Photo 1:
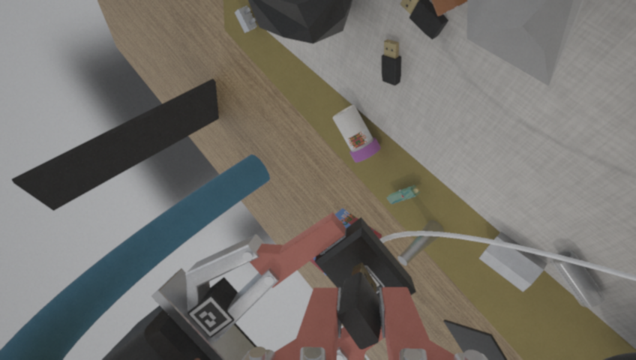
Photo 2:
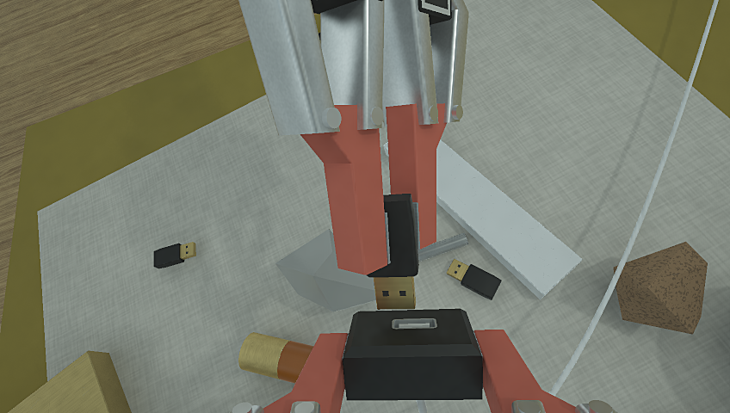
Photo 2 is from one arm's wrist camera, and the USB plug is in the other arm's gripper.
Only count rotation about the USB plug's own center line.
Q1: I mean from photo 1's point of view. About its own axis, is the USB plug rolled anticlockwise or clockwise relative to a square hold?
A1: anticlockwise
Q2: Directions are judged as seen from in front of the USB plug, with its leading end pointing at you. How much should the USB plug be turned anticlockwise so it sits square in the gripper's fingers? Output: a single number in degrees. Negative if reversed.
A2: 31
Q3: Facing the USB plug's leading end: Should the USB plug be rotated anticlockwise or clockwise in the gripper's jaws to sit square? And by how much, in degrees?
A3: 31° anticlockwise
